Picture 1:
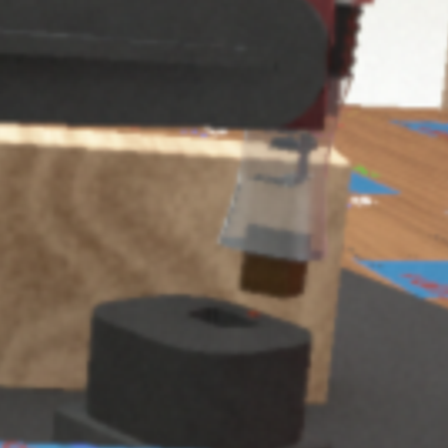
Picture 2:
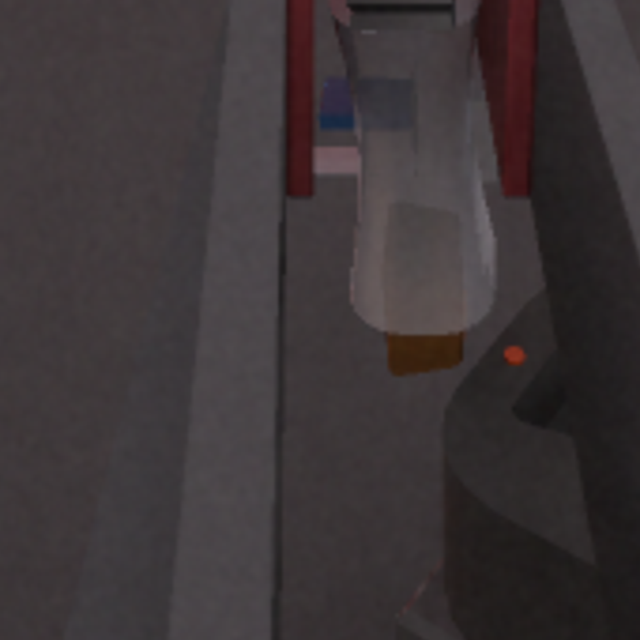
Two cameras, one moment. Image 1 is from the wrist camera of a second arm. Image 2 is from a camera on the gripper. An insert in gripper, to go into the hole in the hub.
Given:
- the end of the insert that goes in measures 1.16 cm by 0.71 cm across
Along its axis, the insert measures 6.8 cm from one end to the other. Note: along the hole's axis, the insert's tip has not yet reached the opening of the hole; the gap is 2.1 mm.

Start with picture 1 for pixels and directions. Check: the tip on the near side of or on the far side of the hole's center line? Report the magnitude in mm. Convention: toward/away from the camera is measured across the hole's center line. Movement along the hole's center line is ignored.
far side, 13 mm
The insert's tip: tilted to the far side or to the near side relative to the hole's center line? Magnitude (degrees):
near side, 1.8°
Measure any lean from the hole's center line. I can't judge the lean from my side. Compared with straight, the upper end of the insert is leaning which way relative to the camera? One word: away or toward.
away
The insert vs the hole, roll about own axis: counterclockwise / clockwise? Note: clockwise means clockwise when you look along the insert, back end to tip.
counterclockwise
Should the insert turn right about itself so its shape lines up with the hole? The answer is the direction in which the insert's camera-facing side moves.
no
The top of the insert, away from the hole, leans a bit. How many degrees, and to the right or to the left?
2.0° to the right
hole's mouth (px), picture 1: (221, 318)
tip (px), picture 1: (266, 292)
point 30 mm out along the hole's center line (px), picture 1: (238, 137)
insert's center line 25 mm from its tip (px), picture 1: (286, 147)
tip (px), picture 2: (428, 335)
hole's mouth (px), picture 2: (579, 389)
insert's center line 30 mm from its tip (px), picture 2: (411, 57)
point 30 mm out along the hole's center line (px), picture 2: (581, 110)
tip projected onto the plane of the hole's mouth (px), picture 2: (428, 353)
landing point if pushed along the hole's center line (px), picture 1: (265, 304)
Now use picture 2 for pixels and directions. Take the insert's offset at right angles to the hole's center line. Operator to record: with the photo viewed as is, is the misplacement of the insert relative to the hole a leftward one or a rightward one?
Leftward
